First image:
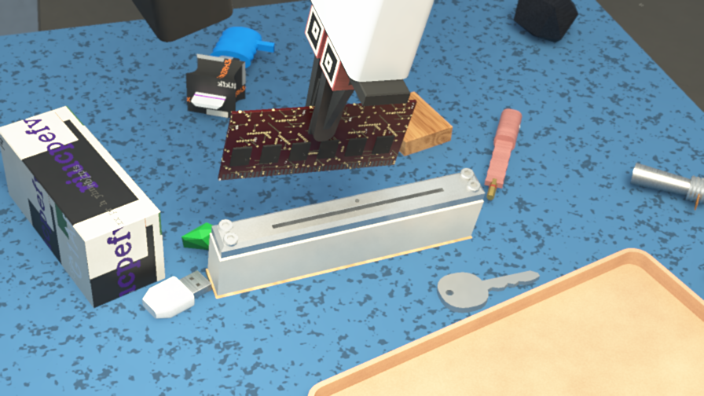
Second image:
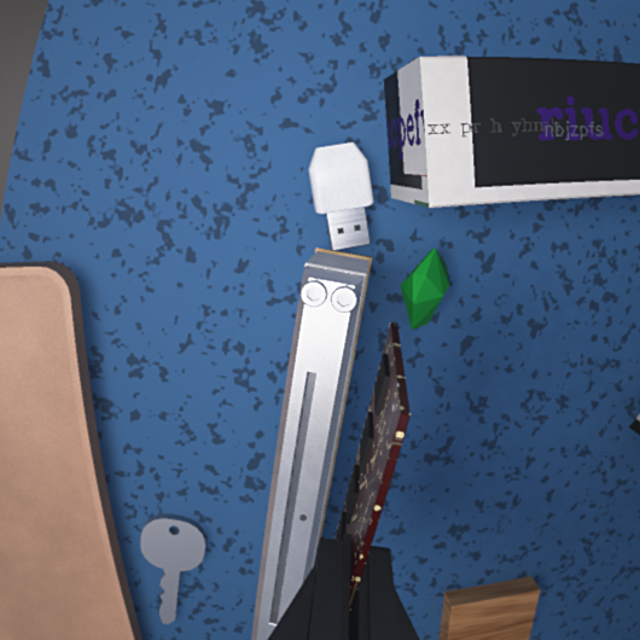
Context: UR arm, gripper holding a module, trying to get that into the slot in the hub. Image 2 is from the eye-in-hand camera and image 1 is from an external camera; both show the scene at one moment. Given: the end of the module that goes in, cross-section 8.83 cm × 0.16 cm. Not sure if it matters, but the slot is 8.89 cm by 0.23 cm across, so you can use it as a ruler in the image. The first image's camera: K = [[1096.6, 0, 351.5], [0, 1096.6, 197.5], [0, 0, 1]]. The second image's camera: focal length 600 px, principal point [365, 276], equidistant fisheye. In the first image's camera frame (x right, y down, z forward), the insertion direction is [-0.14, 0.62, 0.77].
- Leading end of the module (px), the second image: [352, 483]
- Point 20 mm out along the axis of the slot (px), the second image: [278, 553]
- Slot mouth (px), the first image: [360, 207]

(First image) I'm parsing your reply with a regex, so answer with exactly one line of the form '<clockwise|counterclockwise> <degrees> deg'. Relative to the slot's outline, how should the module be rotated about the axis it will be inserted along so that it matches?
counterclockwise 2 deg

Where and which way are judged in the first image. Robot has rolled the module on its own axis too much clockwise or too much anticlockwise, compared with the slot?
clockwise
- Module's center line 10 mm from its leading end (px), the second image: [351, 507]

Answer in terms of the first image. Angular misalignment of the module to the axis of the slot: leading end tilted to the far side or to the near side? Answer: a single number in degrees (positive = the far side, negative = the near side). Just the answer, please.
-6

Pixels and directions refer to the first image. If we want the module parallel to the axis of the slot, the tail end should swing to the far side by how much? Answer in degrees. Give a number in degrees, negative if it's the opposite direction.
-6
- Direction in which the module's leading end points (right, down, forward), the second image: [0.00, -0.27, 0.96]

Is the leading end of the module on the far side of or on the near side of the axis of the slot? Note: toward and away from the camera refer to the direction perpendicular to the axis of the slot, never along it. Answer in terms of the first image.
Far side

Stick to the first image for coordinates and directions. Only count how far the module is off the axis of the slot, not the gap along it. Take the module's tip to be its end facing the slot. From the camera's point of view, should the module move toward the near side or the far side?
Toward the near side.
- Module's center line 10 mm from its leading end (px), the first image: [312, 156]
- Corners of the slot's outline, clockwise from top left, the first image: [274, 224], [439, 188], [441, 191], [276, 227]
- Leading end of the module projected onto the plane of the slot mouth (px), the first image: [305, 192]
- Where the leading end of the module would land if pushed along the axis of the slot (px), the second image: [355, 456]

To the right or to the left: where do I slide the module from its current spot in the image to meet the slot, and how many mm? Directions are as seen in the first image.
To the right, 27.4 mm

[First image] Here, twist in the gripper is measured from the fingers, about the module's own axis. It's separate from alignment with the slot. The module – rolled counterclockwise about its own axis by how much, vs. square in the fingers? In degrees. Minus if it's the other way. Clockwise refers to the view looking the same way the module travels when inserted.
-1
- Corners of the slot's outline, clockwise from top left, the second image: [306, 377], [315, 379], [276, 621], [269, 620]

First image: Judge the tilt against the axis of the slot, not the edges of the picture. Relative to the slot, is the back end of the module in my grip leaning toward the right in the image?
Yes
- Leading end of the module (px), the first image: [308, 171]
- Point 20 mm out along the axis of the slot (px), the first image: [366, 181]
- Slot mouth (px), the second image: [289, 514]

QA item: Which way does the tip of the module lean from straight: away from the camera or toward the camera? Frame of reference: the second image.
The tip leans 7° toward the camera.
